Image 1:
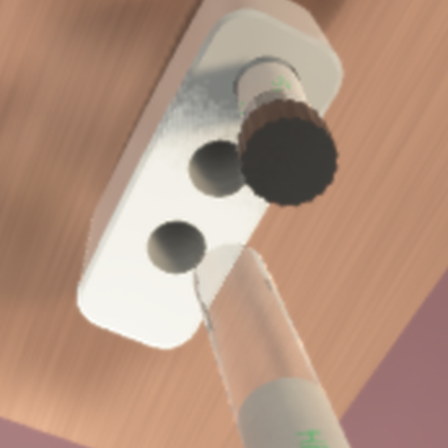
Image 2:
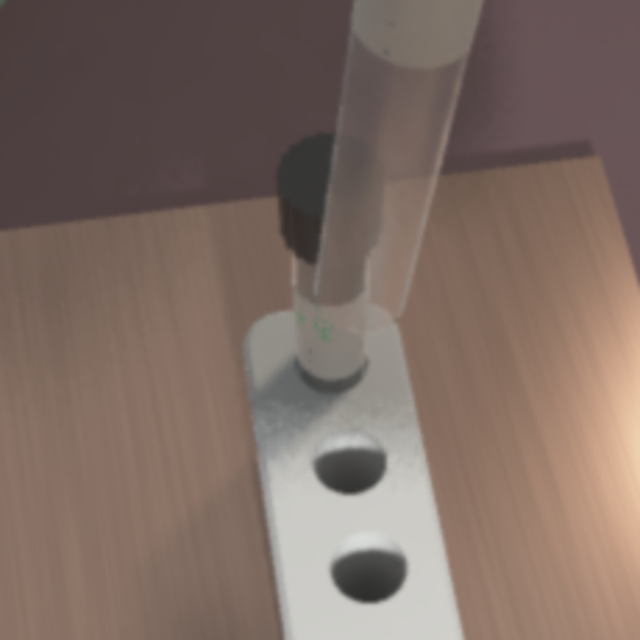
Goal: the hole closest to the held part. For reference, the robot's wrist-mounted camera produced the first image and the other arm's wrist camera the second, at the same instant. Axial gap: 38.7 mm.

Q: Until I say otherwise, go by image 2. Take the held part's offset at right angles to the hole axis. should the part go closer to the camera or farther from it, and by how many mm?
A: farther from the camera, 1.0 mm
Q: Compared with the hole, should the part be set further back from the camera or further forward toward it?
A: Further back
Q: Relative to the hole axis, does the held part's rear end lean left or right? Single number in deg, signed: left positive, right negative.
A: -6
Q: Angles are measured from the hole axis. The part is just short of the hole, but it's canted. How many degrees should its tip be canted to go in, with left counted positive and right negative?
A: -6°
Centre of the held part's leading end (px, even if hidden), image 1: x=228, y=273
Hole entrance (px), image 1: x=219, y=169
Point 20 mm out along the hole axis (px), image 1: x=223, y=213
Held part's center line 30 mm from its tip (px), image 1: x=275, y=395
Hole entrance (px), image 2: x=349, y=461
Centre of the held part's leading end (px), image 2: x=359, y=299
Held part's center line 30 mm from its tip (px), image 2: x=404, y=67
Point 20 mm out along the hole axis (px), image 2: x=351, y=384
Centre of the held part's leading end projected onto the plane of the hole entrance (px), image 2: x=354, y=468
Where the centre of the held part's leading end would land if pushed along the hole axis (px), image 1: x=219, y=175
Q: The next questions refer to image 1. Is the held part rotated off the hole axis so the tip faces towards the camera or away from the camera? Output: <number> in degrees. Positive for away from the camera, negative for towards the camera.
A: -1
